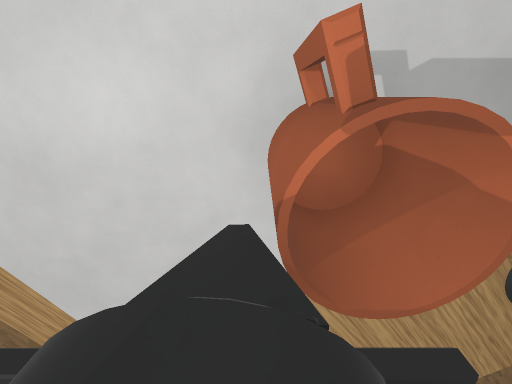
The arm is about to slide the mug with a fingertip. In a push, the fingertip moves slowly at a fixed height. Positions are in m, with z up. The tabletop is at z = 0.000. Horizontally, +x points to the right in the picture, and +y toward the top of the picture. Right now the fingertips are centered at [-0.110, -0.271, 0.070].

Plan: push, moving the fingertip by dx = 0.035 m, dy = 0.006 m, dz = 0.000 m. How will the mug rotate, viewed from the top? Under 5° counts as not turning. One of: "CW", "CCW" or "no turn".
CCW

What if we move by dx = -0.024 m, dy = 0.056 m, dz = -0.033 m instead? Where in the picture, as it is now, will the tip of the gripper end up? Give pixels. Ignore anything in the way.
[194, 101]

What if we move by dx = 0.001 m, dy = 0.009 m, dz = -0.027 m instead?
[243, 190]

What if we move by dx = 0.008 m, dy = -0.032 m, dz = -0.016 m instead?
[256, 263]

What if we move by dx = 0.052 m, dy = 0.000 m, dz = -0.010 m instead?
[343, 221]

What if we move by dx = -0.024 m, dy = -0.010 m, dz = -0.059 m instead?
[212, 199]

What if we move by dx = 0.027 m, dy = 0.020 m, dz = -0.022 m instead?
[292, 175]

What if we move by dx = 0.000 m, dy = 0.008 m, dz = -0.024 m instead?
[242, 195]

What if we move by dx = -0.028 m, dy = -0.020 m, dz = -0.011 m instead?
[191, 251]
